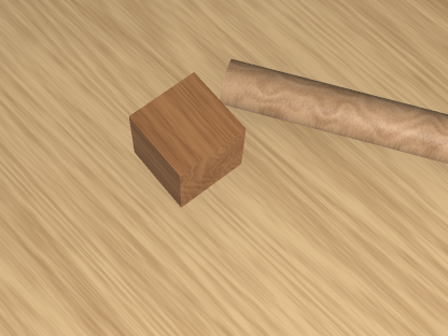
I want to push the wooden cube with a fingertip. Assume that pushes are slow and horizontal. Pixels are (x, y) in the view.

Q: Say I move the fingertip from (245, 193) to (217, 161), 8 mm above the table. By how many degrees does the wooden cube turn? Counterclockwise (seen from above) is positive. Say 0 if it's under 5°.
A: 24
